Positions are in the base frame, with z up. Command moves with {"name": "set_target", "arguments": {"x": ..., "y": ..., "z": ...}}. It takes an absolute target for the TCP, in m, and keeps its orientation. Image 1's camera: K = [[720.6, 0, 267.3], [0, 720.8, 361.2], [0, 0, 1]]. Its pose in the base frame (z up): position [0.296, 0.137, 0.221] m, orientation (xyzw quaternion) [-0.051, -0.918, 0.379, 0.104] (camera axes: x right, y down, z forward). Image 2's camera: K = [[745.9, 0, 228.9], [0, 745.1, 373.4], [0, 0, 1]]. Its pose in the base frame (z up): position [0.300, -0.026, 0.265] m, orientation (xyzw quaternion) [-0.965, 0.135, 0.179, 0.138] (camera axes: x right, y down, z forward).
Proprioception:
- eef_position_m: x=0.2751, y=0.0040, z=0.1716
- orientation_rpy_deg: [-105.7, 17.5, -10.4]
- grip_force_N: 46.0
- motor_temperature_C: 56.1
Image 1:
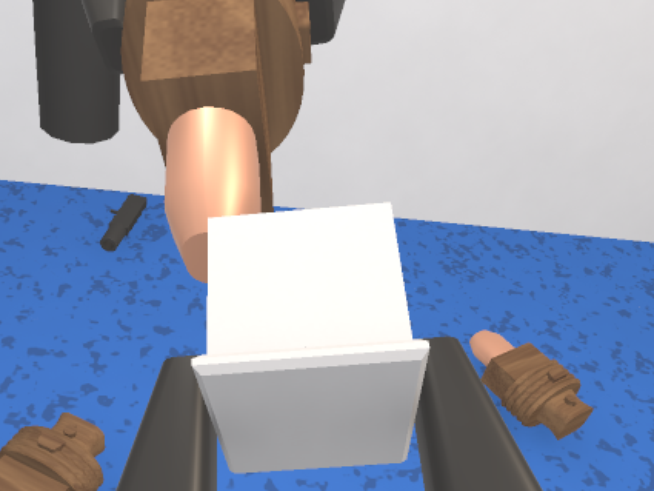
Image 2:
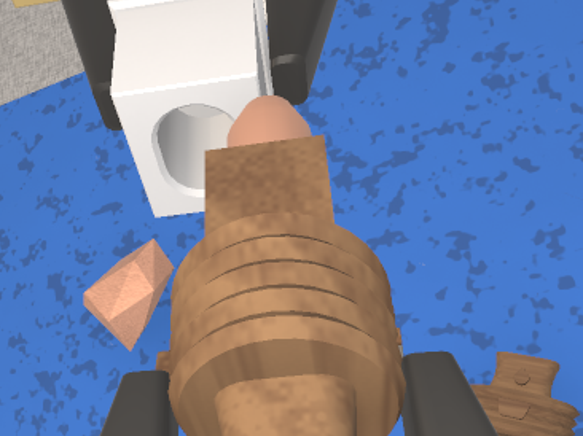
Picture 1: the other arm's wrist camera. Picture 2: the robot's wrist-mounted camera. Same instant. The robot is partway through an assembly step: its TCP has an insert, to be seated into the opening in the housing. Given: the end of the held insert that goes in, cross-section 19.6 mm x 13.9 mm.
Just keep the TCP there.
{"name": "set_target", "arguments": {"x": 0.2751, "y": 0.0040, "z": 0.1716}}
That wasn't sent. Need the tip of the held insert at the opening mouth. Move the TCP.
{"name": "set_target", "arguments": {"x": 0.2615, "y": 0.0055, "z": 0.1699}}
